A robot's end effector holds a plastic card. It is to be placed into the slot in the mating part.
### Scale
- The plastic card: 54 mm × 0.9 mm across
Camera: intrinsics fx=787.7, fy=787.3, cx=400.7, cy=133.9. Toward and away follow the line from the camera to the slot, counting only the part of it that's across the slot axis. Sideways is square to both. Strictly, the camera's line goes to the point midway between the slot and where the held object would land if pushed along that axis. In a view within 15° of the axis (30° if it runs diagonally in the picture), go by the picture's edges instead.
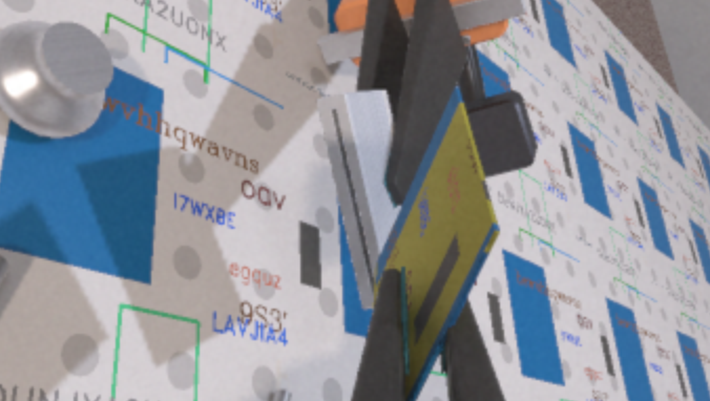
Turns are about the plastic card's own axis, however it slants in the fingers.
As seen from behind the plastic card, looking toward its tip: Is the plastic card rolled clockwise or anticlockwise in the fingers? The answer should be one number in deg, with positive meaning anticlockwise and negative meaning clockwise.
-26
